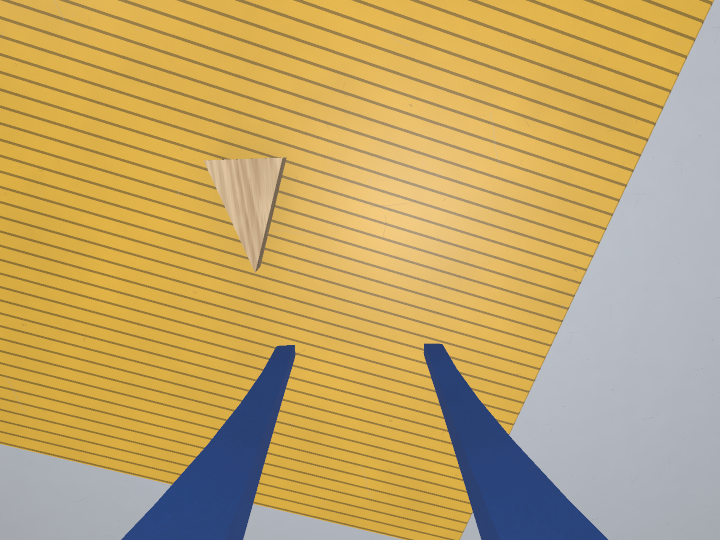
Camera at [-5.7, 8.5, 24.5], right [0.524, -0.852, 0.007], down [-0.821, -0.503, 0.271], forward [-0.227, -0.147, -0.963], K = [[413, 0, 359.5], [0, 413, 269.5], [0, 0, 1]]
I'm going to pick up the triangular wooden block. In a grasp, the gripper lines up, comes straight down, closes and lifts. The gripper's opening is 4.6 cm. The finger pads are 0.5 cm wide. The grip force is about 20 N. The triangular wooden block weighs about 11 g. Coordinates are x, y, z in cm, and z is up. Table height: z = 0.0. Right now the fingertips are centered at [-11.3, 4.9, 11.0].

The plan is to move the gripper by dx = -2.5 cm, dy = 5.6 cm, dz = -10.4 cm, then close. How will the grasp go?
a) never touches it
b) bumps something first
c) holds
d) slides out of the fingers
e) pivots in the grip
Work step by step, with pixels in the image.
Open fingertips: [217, 258] and [294, 257]
Their height above the table: 0.7 cm
Way in: clear.
The fingers overlap it by 0.7 cm from their tips.
Width at the pads: 0.6 cm
Once gripped, the pads press on it about 20° from head-on.
Weight: about 11 g
Center of mass: [250, 197], 3.5 cm horizontally from the middle of where it's gripped
The pads can hold that.
Answer: c
